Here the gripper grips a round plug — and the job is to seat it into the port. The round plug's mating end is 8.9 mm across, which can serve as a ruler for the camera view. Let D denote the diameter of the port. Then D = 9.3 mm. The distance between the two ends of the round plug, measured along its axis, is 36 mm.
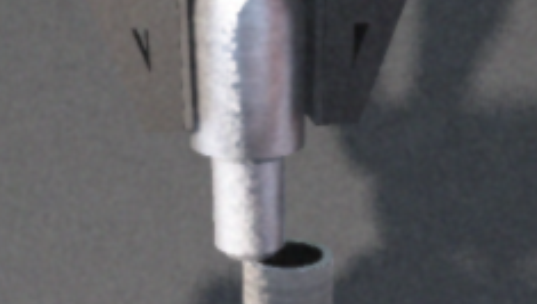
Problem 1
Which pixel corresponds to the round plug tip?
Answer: (250, 251)

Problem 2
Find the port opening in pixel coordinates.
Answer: (288, 254)

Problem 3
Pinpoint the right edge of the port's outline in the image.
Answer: (323, 254)

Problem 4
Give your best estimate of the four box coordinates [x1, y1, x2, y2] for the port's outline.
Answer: [252, 241, 323, 268]

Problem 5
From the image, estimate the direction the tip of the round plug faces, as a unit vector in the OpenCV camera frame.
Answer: [0.00, 0.87, 0.50]

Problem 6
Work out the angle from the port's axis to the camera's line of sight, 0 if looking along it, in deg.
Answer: 68 deg

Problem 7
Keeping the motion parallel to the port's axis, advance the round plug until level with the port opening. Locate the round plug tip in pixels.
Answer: (250, 256)

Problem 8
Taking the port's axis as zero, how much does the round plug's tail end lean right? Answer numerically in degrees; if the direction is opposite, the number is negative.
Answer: 0

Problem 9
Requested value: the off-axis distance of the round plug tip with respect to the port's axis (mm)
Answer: 4.9 mm
